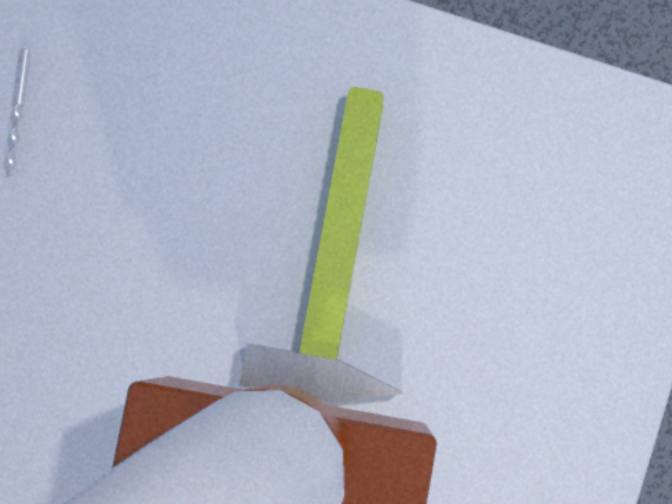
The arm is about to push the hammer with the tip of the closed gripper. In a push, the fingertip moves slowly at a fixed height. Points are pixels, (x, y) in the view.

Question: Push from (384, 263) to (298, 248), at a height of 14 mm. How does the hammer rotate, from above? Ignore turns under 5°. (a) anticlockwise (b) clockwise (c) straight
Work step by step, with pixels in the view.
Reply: In the view, it goes mostly left.
The center of mass is at (312, 359).
The push's line passes above the center of mass.
Pushing left, above the center of mass, turns it counterclockwise.
Answer: a
